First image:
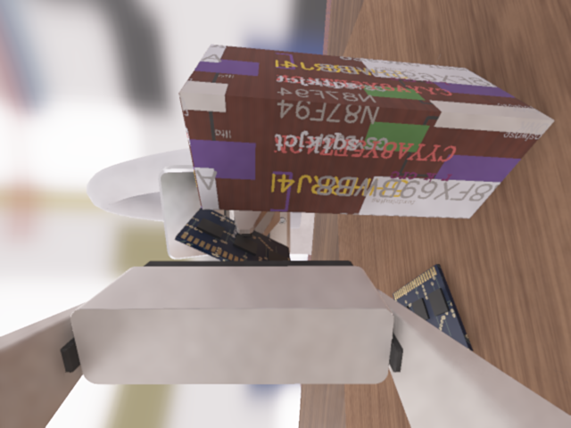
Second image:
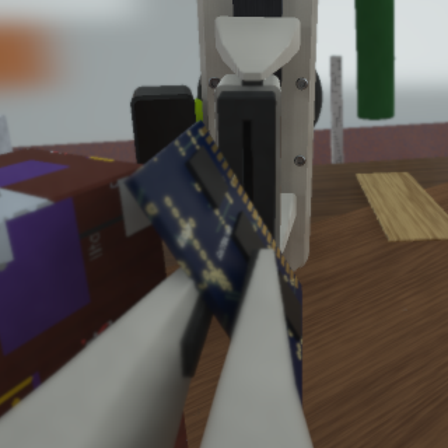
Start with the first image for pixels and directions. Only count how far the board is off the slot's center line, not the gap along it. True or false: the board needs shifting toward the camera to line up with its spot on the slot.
True

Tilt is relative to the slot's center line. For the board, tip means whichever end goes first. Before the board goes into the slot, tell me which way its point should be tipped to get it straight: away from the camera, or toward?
Toward

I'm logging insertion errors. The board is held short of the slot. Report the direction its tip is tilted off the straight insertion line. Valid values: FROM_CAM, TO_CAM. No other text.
FROM_CAM

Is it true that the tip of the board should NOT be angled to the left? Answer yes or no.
no

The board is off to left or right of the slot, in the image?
Left

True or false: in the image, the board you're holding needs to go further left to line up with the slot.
False

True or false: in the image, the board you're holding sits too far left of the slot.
True
